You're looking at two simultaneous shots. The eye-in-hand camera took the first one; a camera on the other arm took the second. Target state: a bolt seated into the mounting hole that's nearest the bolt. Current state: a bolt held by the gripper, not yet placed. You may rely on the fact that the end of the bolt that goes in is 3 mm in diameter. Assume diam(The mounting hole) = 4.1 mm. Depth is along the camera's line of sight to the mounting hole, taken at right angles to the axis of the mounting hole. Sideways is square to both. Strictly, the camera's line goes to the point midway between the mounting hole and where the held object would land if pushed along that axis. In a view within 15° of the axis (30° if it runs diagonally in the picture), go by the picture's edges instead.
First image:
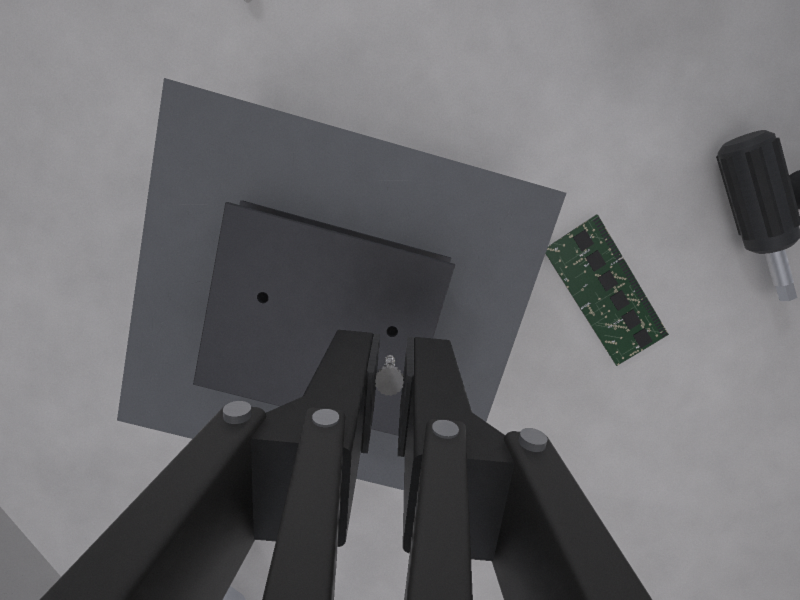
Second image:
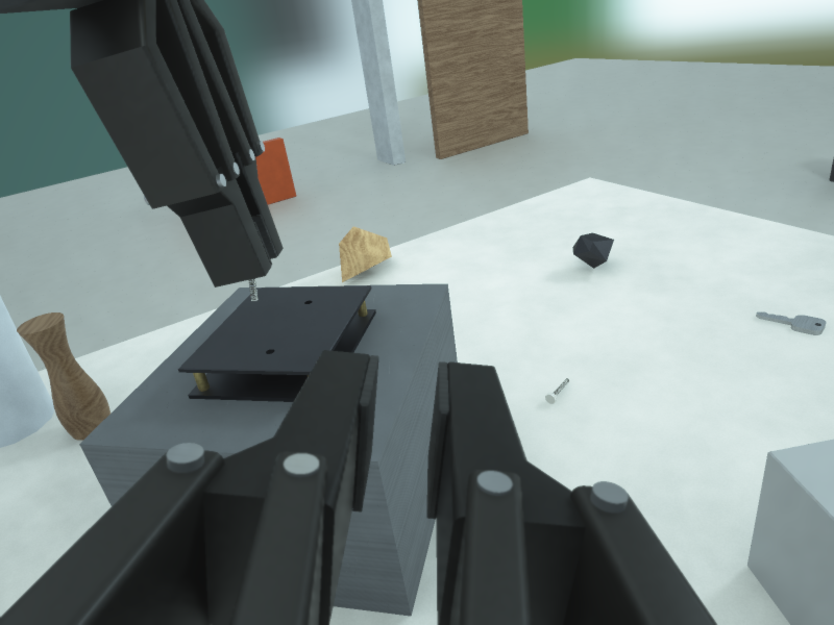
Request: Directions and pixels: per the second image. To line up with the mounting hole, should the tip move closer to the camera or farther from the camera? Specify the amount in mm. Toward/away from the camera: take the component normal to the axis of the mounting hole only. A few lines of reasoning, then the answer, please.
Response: The second image: tip at [254, 299], mounting hole at [270, 351]
The first image: tip at [389, 359], mounting hole at [392, 331]
Let g be the gap along the axis, d the offset away from the second image's camera, and s the offset to the right in the second image
s ≈ -0.1 mm
In the second image it looks 23.4 mm out along the axis: 0.88 g + 0.48 d = 23.4
In the first image it looks 0.0 mm across the axis (right is positive): -0.93 d - 0.38 s = 0.0
Solving: g = 26.6 mm, d = 0.0 mm
=> 0.0 mm

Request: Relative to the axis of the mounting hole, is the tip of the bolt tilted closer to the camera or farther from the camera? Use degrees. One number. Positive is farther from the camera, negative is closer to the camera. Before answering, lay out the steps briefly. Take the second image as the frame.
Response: If it were straight, the bolt would be seen about 66° from end-on
It's seen about 62° from end-on
Its rear end leans 66 - 62 = 4° closer to the camera, so its tip points farther from the camera
=> 4

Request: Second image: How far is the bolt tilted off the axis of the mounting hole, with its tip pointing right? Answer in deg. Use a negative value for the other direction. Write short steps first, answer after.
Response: Tip at [254, 299]
10 mm back along its center line: [251, 279]
If it were straight, that would be at [248, 279]
The difference has a component of 3.1 px right
At about 2.42 px/mm, that's 3.1 / 2.42 = 1.3 mm
Its rear end leans asin(1.3 / 10) = 7° that way, so its tip points left
=> -7

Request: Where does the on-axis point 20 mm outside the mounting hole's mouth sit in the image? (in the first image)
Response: [390, 351]

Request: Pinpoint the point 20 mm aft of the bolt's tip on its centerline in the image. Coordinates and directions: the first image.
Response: [389, 377]

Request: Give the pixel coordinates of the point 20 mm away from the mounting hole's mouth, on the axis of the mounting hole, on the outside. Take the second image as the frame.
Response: [258, 313]

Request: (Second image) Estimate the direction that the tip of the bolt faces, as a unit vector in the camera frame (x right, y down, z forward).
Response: [-0.01, 0.87, 0.49]

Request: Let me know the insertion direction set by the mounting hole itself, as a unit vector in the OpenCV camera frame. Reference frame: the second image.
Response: [0.13, 0.87, 0.47]

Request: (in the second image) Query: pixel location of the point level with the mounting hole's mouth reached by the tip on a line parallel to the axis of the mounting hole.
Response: [269, 351]

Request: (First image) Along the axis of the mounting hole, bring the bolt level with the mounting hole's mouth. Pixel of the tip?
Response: [392, 332]

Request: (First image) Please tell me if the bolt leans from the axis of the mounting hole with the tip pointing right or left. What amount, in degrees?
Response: left, 1 degree
